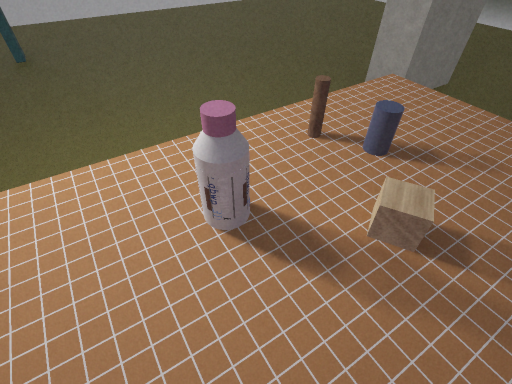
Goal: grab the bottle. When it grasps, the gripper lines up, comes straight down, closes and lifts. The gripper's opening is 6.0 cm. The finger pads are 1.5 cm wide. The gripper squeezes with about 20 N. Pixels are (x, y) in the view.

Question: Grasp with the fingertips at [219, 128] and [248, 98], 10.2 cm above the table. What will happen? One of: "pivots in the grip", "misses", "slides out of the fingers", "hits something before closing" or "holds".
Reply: hits something before closing
